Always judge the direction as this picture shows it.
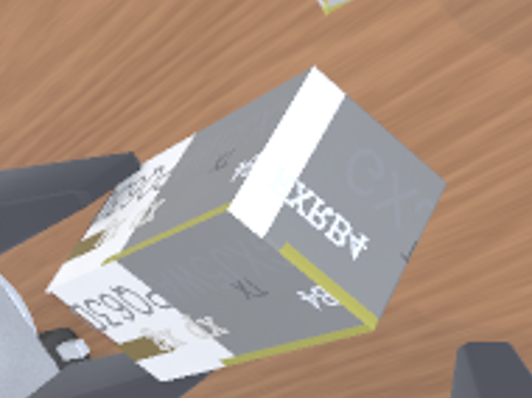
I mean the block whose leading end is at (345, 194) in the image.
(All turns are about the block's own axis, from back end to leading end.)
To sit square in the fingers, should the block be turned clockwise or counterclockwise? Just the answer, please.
clockwise
